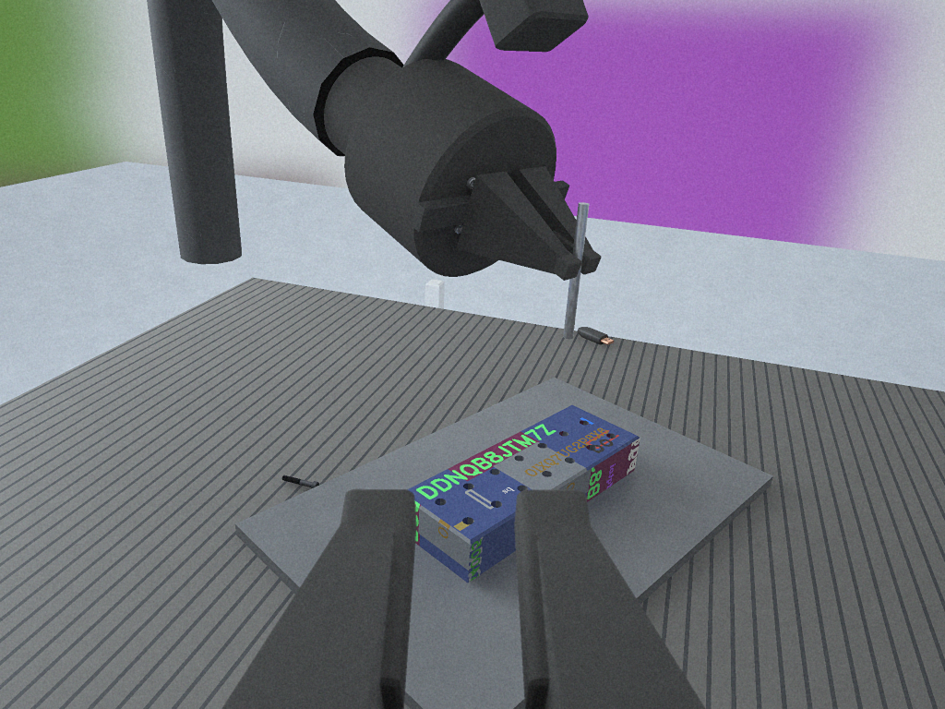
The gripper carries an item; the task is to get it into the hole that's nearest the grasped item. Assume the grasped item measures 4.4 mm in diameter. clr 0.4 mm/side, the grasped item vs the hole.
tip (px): (568, 337)
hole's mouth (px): (547, 473)
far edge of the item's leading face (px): (568, 335)
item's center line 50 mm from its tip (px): (581, 223)
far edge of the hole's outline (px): (547, 470)
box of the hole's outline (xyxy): [541, 470, 552, 477]
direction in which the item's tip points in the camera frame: [-0.05, 0.92, 0.39]
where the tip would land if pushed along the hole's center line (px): (551, 477)

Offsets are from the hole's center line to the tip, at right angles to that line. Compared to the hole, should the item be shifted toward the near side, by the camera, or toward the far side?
Toward the far side, 2.0 mm.

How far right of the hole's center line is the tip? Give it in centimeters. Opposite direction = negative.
0.25

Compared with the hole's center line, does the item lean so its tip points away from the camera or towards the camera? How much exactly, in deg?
towards, 2.2°

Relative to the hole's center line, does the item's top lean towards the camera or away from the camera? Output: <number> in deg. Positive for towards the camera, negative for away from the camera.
-2.2
